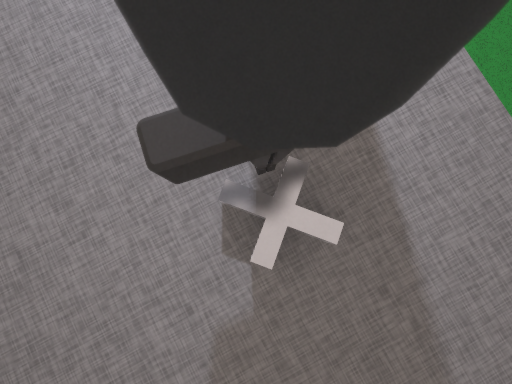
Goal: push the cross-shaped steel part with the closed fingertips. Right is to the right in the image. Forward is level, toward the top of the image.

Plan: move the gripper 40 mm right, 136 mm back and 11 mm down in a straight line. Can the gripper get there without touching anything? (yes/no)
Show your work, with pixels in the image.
Path of the gripper's tip: [264, 167] to [310, 318]
Height above the table: 22 mm to 11 mm
After 12 mm, a finger hits the cross-shaped steel part at [280, 179].
Answer: no
